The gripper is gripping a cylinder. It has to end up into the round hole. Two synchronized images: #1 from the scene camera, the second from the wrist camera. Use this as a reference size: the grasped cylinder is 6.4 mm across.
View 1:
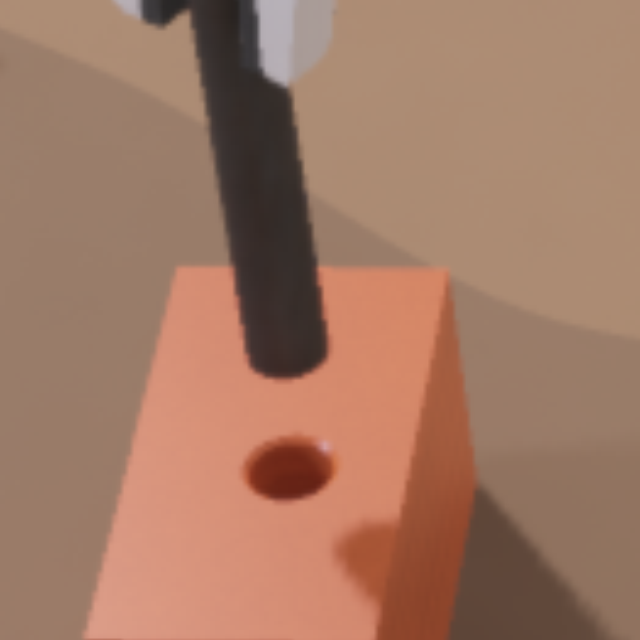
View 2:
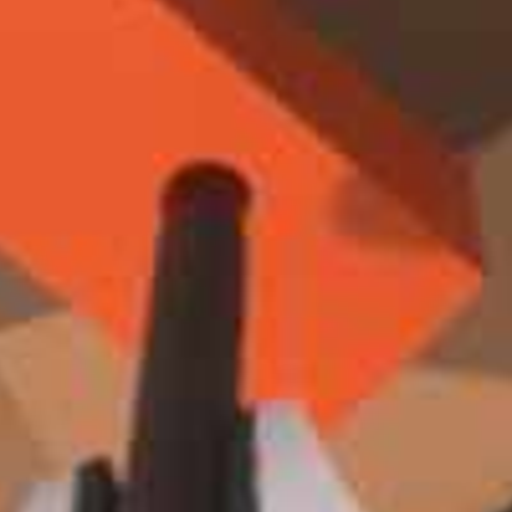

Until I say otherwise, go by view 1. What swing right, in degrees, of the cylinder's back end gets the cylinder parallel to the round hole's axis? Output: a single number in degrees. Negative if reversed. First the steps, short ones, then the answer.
Tip at (288, 351)
30 mm back along its center line: (240, 51)
If it were straight, that would be at (240, 51)
The difference has a component of 0.0 px right
At about 13.9 px/mm, that's 0.0 / 13.9 = 0.0 mm
Its back end leans asin(0.0 / 30) = 0° that way
So: 0
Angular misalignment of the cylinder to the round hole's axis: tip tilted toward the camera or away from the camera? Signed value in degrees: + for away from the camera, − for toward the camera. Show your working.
Tip at (288, 351)
30 mm back along its center line: (240, 51)
If it were straight, that would be at (240, 51)
The difference has a component of 0.0 px away from the camera
At about 8.6 px/mm, that's 0.0 / 8.6 = 0.0 mm
Its back end leans asin(0.0 / 30) = 0° that way
So: 0
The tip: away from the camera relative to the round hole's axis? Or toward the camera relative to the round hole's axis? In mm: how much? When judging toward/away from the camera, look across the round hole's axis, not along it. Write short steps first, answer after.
View 1: tip at (288, 351), round hole at (290, 467)
View 2: tip at (202, 246), round hole at (209, 206)
Let g be the gap along the axis, d the offset away from view 1's camera, and s the offset to the right in view 1
s ≈ 1.2 mm
In view 1 it looks 8.8 mm out along the axis: 0.73 g + 0.68 d = 8.8
In view 2 it looks -0.2 mm across the axis (right is positive): -0.93 d + 0.37 s = -0.2
Solving: g = 11.4 mm, d = 0.7 mm
So: 0.7 mm away
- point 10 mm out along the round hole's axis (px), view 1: (275, 373)
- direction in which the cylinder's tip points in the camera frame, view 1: [0.01, 0.76, 0.65]
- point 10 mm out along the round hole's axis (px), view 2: (204, 257)
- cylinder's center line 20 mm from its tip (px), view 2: (191, 365)
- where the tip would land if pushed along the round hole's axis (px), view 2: (207, 188)
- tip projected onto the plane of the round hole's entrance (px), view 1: (305, 459)
